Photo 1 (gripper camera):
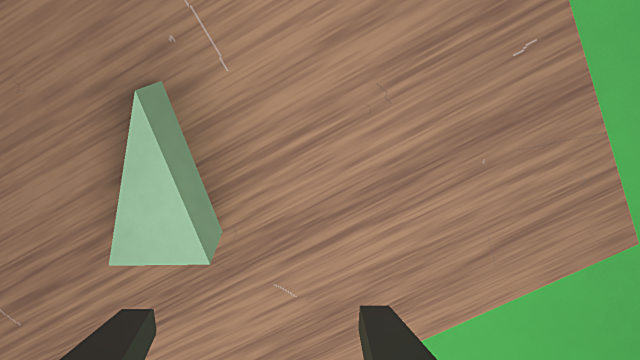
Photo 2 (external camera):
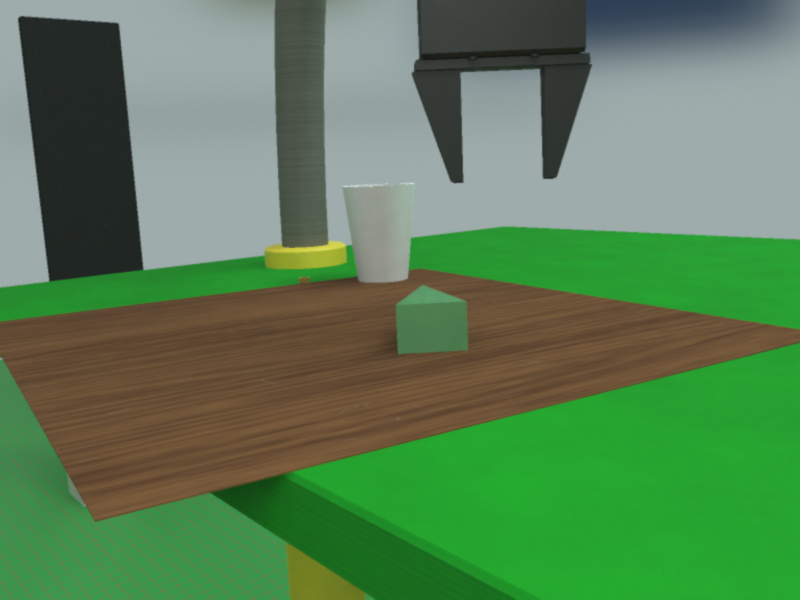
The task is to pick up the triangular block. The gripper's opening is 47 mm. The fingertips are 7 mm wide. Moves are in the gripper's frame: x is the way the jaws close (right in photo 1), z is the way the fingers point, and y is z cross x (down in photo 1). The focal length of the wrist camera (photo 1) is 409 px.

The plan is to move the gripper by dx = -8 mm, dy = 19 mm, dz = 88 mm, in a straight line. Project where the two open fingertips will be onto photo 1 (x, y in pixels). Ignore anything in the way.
(207, 222) and (313, 222)

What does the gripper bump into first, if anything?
The triangular block
